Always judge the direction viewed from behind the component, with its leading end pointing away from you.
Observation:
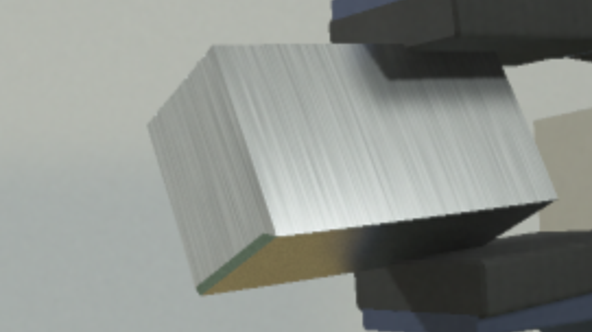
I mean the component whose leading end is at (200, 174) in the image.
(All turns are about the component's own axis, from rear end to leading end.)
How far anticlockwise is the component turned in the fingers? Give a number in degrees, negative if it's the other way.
-22.1
